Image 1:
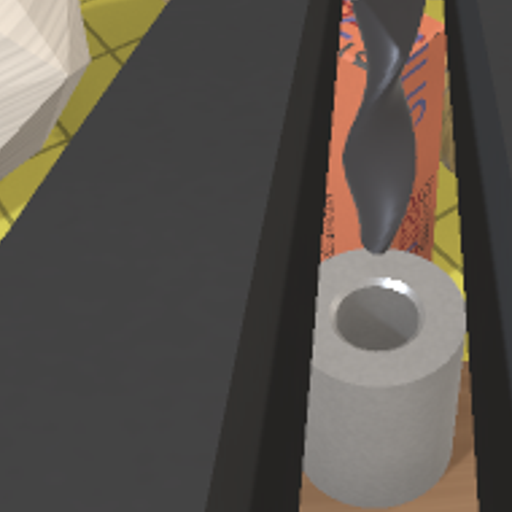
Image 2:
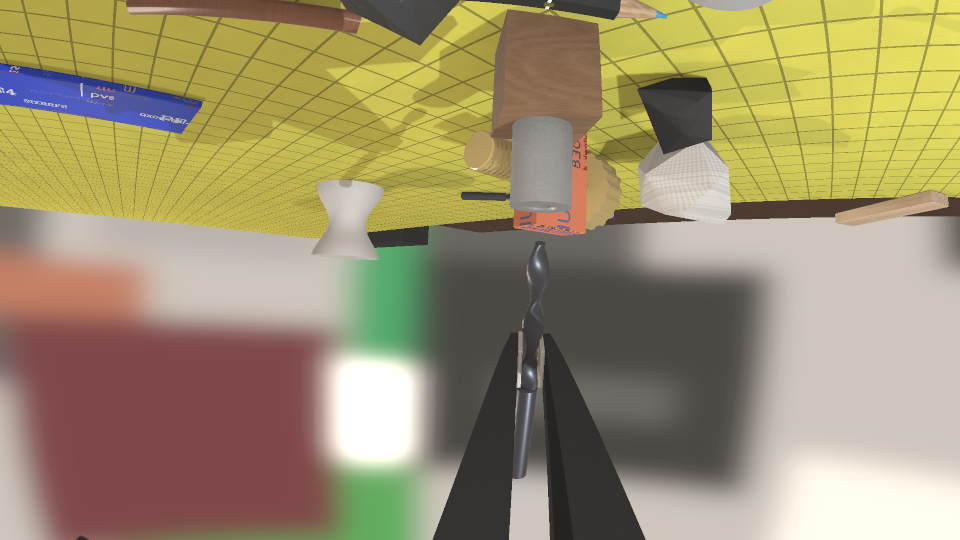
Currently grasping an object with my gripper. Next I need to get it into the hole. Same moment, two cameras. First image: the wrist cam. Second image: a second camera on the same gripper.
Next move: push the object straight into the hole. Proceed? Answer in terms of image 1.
Not yet. Tilt the object's rear end 16.8 degrees closer to the camera, pivoting on its leading end. Shift the object 1.8 mm closer to the camera. Then slide it straight in.

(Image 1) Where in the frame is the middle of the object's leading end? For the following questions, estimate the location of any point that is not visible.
(375, 236)

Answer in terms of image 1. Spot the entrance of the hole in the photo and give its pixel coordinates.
(377, 314)

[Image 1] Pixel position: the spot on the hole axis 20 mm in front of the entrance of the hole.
(380, 188)

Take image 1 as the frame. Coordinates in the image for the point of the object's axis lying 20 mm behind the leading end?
(384, 60)

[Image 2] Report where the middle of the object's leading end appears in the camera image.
(540, 242)

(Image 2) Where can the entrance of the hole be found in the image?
(540, 207)

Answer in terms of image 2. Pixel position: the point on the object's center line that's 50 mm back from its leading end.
(527, 383)

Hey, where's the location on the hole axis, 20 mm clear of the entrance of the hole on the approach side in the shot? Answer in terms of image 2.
(537, 270)

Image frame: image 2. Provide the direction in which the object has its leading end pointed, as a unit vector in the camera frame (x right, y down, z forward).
[0.05, -0.97, -0.25]

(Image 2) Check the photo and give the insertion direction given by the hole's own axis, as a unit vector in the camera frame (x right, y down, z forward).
[0.05, -1.00, 0.04]

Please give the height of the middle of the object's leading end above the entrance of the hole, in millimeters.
11.1 mm

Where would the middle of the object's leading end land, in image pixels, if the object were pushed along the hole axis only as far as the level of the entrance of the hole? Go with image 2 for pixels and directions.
(541, 208)

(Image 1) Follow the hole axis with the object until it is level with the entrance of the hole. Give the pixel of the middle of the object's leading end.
(374, 301)
